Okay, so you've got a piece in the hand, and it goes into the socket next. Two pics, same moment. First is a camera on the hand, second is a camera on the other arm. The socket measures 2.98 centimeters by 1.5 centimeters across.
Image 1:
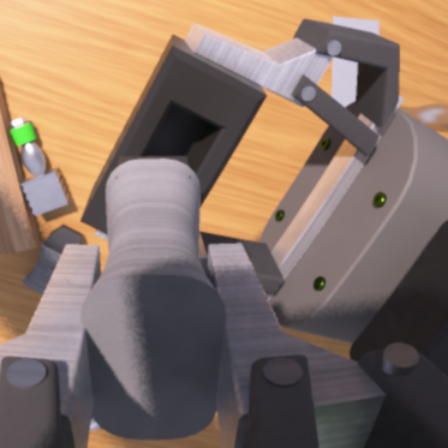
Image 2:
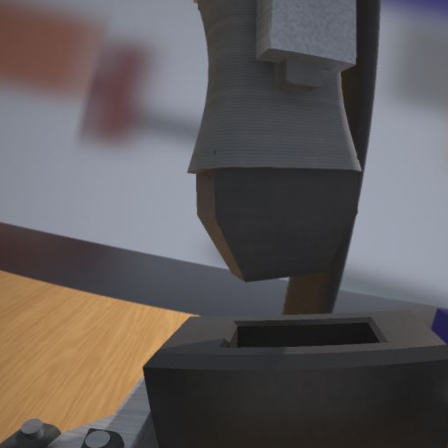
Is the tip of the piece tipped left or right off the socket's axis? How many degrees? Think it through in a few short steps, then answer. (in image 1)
Tip at (153, 193)
50 mm back along its center line: (153, 321)
If it were straight, that would be at (139, 321)
The difference has a component of 13.8 px right
At about 6.13 px/mm, that's 13.8 / 6.13 = 2.3 mm
Its back end leans asin(2.3 / 50) = 3° that way, so its tip points left
So: left, 3°
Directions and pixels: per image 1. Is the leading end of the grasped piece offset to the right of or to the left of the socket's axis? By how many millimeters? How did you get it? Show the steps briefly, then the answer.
Tip at (153, 193), socket at (171, 163)
Gap along the axis ≈ 12.0 mm
Pushed straight in, it lands at (155, 174)
Its miss has a component of 15.3 px left
Scale that way ≈ 3.67 px/mm
Offset = 15.3 / 3.67 = 4.2 mm
So: left, 4.2 mm
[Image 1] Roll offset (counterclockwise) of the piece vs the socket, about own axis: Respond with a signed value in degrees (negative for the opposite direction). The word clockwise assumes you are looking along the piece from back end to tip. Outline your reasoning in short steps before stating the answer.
Across its tip, its midline runs from (136, 193) to (170, 193)
Matched to the socket, that would run from (138, 186) to (168, 200)
So it's rolled about 27° counterclockwise
So: 27
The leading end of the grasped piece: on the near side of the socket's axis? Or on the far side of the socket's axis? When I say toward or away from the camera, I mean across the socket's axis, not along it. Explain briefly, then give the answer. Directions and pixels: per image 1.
Image 1: tip at (153, 193), socket at (171, 163)
Image 2: tip at (278, 273), socket at (303, 331)
Let g be the gap along the axis, d the offset away from image 1's camera, and s the offset to the right in image 1
s ≈ -4.2 mm
In image 1 it looks 7.5 mm out along the axis: 0.37 g + 0.93 d + 0.04 s = 7.5
In image 2 it looks 12.1 mm out along the axis: 0.95 g - 0.14 d - 0.3 s = 12.1
Solving: g = 11.9 mm, d = 3.5 mm
So: far side
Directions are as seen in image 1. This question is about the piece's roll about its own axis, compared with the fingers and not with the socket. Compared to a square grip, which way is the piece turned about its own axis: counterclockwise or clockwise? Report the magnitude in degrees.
0°
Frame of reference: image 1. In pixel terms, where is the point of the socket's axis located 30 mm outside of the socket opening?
(169, 215)
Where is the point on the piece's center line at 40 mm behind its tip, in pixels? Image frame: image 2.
(275, 79)
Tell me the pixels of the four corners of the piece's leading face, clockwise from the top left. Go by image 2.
(232, 273), (304, 265), (324, 272), (245, 282)
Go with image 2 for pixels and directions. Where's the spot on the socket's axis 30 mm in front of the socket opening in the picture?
(298, 183)
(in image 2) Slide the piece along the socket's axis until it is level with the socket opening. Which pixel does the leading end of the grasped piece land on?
(280, 328)
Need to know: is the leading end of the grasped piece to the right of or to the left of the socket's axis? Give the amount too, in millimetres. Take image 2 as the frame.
left, 4.8 mm
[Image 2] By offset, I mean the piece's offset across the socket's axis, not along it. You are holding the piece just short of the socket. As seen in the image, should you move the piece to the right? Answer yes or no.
Yes
